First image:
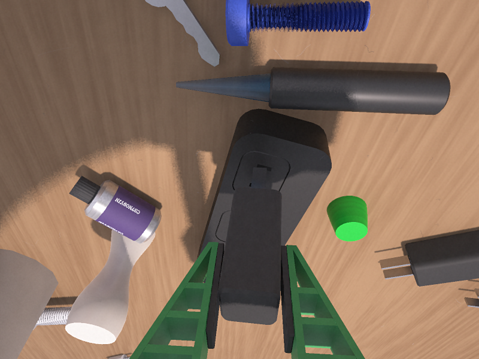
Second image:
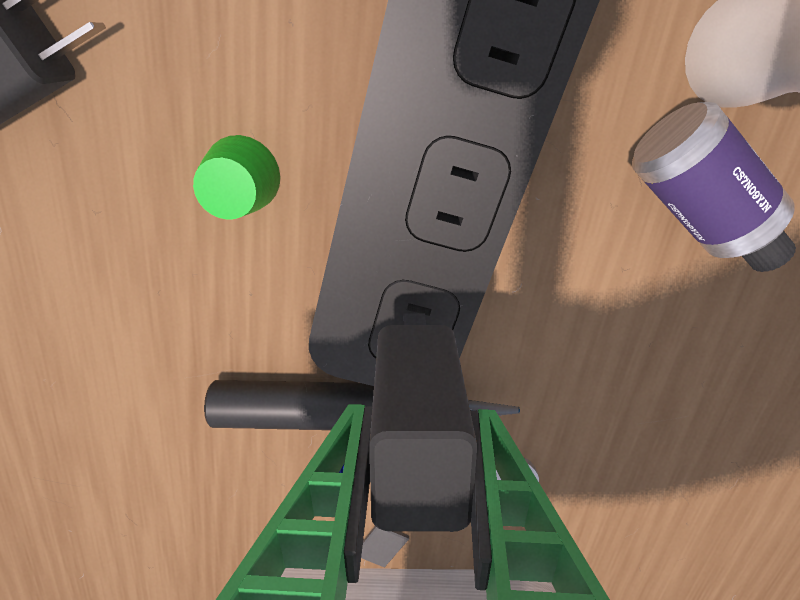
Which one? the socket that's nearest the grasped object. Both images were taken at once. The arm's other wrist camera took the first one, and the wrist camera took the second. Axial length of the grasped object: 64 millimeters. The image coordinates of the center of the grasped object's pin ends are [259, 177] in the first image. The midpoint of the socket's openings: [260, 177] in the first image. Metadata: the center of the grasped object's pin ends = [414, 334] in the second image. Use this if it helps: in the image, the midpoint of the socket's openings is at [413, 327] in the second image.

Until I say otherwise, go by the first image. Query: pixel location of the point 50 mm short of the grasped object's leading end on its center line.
[251, 273]
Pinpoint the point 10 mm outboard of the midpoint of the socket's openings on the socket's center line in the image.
[259, 191]
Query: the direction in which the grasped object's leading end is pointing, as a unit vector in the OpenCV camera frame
[0.11, -0.71, 0.70]
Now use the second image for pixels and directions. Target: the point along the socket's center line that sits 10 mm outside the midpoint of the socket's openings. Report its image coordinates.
[413, 344]
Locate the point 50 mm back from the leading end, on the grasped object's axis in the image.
[420, 441]
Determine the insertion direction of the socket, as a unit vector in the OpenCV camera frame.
[0.02, -0.45, 0.89]
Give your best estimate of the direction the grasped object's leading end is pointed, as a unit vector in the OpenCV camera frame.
[0.01, -0.40, 0.92]
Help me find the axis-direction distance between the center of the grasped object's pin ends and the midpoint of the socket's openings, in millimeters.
1.9 mm
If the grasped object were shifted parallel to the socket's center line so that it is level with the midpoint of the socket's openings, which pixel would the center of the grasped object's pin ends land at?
[414, 331]
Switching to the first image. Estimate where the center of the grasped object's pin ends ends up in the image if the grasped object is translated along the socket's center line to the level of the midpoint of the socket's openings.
[259, 175]
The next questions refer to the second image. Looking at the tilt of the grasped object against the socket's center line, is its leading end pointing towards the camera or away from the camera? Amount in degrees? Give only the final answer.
away, 3°
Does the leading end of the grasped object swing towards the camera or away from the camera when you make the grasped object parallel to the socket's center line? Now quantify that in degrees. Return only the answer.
towards, 3°
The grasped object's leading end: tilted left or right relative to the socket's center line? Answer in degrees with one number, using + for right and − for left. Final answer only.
-1
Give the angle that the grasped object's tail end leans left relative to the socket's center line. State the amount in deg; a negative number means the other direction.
-1
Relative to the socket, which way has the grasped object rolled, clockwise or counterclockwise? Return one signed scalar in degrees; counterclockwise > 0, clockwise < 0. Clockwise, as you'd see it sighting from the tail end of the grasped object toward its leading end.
16
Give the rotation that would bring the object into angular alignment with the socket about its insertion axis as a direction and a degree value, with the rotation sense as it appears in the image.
clockwise 16 deg
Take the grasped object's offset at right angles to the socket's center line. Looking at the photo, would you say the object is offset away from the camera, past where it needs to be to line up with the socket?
Yes
